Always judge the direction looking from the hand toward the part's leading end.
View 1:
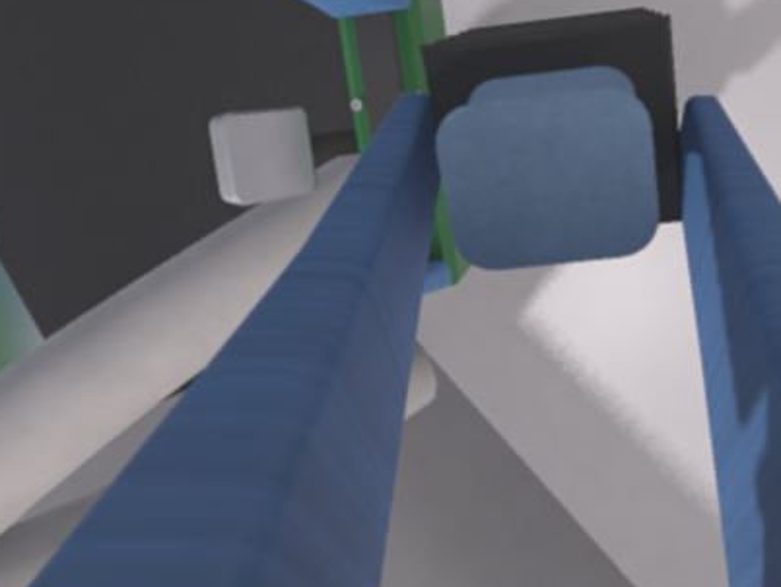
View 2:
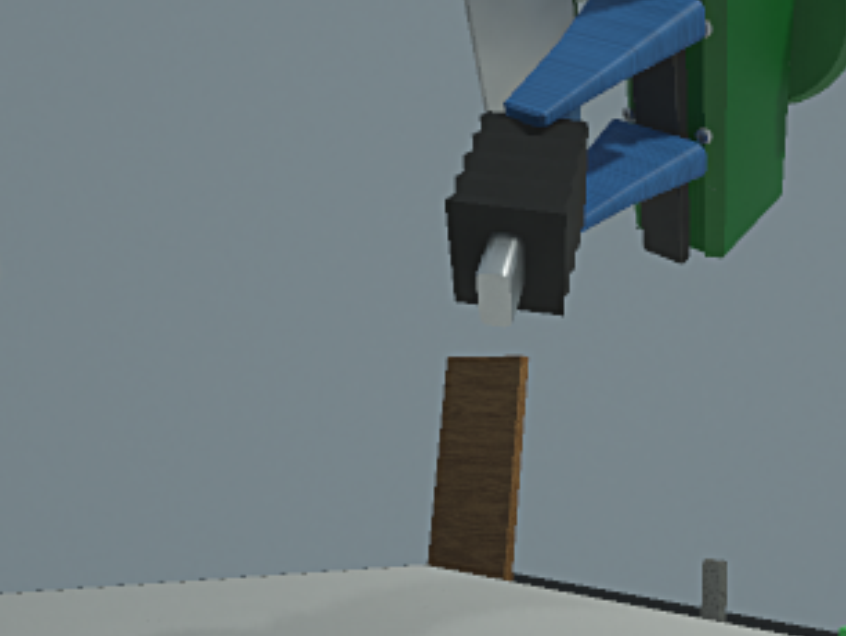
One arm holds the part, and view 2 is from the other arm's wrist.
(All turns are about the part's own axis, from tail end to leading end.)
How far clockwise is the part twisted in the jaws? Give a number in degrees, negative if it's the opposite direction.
-8
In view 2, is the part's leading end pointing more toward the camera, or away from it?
Toward
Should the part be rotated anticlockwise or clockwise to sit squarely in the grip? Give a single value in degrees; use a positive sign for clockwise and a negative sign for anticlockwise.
8
